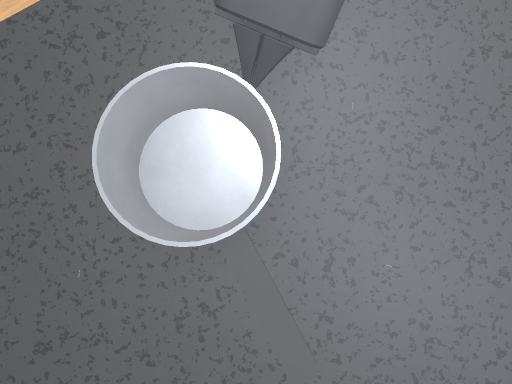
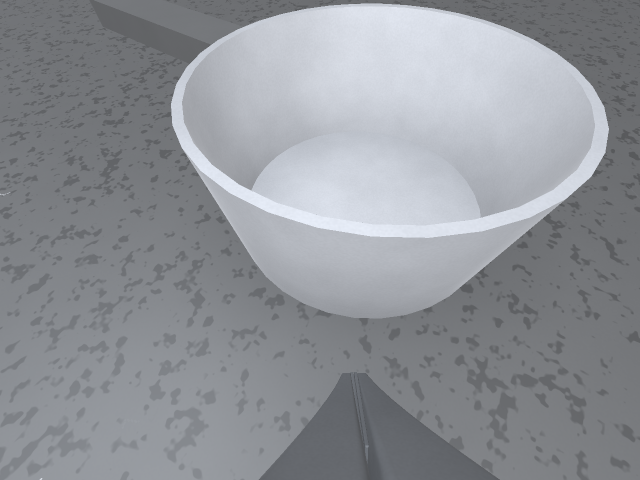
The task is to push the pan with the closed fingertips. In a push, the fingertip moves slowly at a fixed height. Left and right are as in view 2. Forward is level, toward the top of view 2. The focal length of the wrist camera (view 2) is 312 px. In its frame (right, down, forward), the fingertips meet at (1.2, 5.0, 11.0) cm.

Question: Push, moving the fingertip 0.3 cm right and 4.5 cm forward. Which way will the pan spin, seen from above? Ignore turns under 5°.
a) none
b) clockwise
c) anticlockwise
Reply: a

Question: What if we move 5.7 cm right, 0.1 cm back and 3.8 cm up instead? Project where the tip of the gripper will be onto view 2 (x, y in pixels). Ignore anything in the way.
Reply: (594, 352)
